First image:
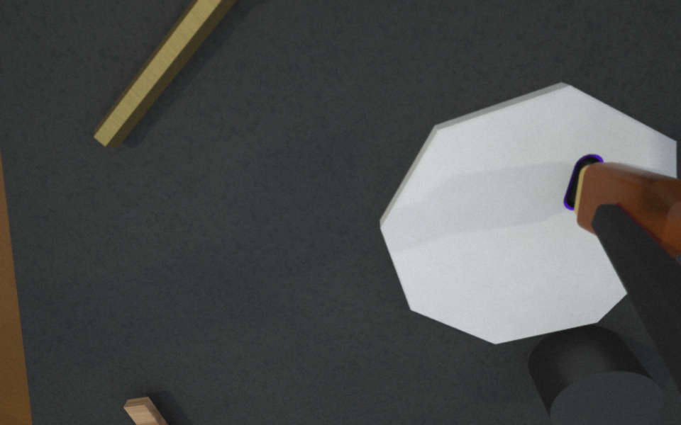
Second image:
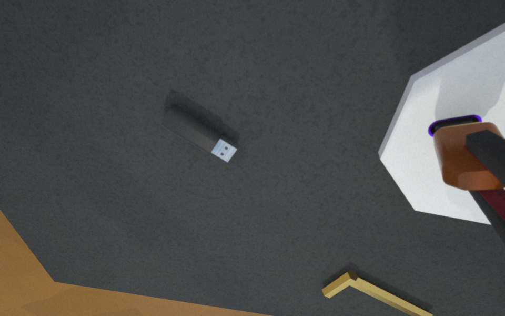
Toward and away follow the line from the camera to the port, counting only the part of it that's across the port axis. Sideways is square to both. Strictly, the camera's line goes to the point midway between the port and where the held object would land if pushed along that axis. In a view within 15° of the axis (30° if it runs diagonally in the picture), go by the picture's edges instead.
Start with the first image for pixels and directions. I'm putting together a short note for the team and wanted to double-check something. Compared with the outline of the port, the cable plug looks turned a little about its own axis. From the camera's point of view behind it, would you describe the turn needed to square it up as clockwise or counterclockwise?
Clockwise
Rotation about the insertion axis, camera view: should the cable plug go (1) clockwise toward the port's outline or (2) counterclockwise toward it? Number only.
1
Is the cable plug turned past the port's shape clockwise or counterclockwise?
counterclockwise
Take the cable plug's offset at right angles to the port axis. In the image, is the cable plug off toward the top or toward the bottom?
Bottom
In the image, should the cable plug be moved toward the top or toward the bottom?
Top
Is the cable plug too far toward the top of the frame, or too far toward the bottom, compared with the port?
Too far toward the bottom
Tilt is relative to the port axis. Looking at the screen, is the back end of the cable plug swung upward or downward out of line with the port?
upward
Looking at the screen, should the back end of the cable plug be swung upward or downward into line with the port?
downward
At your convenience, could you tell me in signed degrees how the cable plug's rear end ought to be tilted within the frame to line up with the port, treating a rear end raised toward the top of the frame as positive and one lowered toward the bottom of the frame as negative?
-10°
